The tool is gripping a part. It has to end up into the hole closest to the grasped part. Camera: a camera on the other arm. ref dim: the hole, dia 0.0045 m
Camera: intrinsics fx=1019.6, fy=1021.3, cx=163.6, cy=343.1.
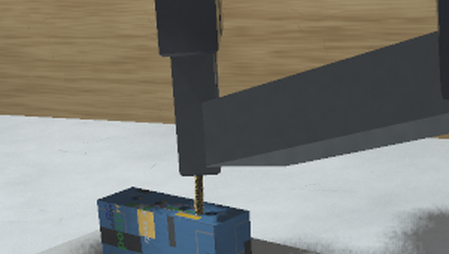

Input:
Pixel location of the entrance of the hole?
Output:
x=211, y=213

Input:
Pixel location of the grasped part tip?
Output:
x=199, y=213

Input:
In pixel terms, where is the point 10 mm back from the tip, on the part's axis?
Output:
x=198, y=185

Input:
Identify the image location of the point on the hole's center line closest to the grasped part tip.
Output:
x=211, y=213

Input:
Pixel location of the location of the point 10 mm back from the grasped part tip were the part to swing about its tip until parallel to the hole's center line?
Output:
x=197, y=184

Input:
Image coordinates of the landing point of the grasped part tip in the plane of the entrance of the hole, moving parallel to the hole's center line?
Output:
x=199, y=214

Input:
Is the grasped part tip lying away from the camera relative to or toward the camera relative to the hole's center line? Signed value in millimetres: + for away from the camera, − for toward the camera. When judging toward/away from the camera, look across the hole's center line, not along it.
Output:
0.3

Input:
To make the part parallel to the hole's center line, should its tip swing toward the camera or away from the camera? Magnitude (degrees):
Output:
Unclear from this view: somewhere between 9° toward and 21° away. I'd look again from closer, or from another side.

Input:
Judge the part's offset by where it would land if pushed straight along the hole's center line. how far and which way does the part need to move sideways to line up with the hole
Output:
3.9 mm right

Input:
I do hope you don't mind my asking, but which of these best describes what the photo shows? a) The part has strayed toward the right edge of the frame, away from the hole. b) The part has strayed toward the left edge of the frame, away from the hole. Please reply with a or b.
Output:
b
